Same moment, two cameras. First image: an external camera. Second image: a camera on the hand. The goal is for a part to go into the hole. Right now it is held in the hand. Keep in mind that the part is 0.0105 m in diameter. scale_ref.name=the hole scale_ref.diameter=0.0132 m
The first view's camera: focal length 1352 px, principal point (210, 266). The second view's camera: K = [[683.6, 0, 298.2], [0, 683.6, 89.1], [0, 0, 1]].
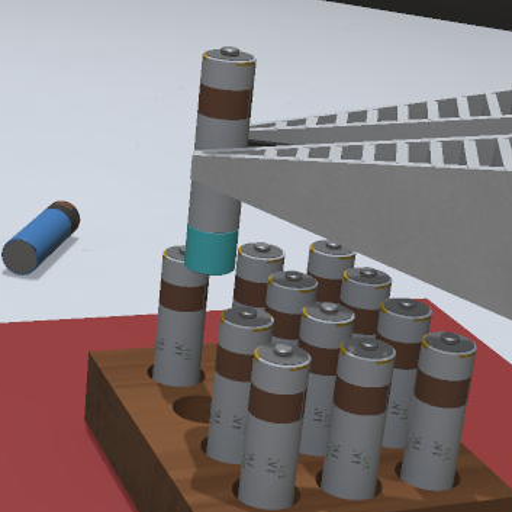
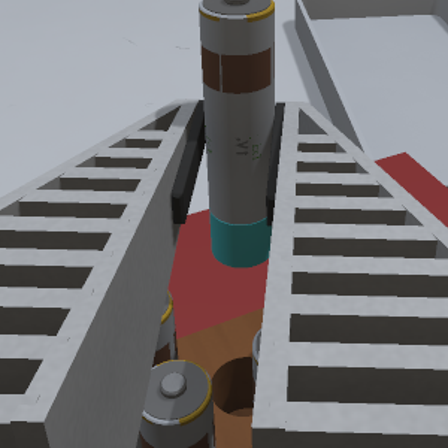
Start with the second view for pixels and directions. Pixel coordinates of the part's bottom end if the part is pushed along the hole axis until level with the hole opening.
(246, 378)
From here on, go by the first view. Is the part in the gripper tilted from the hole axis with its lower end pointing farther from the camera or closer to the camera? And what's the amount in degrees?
0°
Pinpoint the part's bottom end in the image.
(209, 267)
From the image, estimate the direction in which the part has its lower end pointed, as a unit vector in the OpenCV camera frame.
[-0.09, 0.93, 0.35]
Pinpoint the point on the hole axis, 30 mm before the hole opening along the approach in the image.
(216, 277)
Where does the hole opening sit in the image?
(203, 408)
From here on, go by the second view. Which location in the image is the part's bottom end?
(243, 248)
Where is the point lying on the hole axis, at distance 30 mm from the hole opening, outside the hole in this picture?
(241, 264)
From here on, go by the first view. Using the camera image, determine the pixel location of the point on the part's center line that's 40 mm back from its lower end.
(227, 75)
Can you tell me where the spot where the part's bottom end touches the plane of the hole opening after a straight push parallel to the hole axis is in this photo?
(195, 407)
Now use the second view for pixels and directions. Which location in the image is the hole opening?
(245, 385)
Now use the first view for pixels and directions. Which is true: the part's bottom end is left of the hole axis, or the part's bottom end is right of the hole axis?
Left
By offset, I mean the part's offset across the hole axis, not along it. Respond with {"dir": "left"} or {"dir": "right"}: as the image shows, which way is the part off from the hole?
{"dir": "left"}
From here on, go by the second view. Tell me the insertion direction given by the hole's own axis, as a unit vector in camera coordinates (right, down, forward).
[-0.02, 0.88, 0.47]
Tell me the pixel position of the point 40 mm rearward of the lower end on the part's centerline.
(237, 28)
